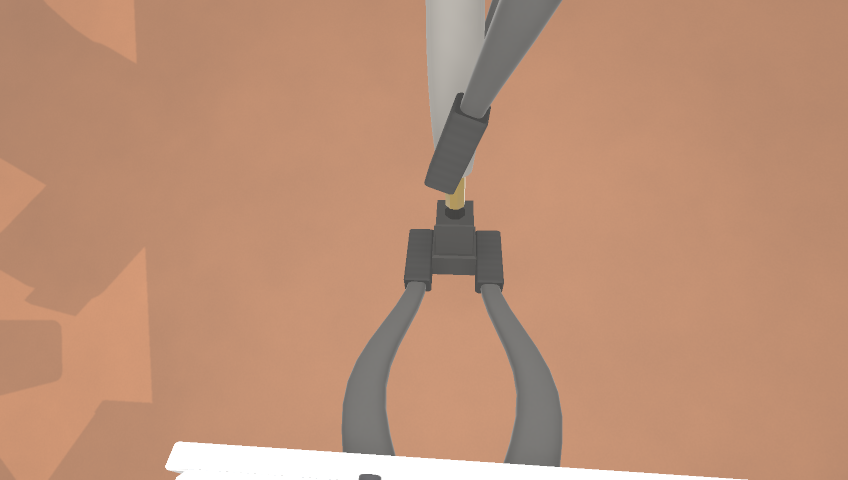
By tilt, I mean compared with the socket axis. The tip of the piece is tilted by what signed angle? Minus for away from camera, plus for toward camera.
+3°
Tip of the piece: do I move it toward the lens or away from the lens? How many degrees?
Away from the lens, 3°
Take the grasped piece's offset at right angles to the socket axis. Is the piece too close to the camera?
Yes.
